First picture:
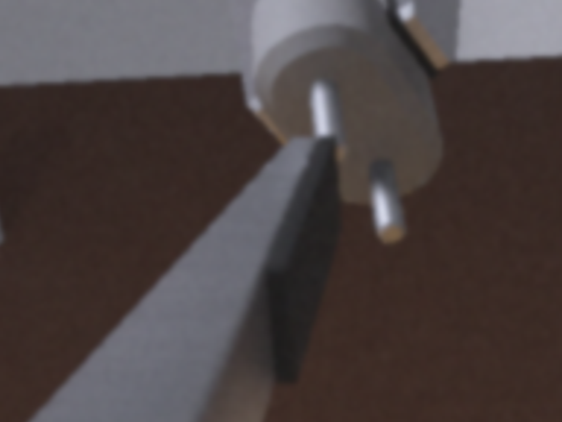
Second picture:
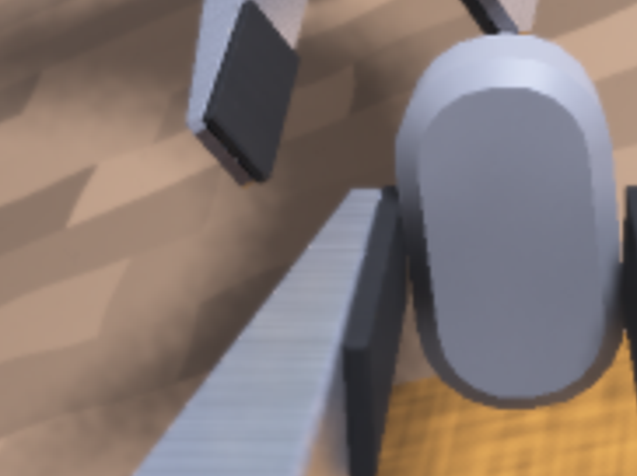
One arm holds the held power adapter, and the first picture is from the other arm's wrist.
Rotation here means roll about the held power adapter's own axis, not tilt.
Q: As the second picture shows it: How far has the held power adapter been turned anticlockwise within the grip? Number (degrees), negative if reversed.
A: 6

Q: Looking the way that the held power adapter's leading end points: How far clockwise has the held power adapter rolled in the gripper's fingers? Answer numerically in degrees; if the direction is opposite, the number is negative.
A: -6

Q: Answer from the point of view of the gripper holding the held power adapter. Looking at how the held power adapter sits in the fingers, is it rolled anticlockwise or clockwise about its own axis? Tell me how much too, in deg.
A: Anticlockwise, 6 degrees

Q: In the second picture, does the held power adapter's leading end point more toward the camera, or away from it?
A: Away
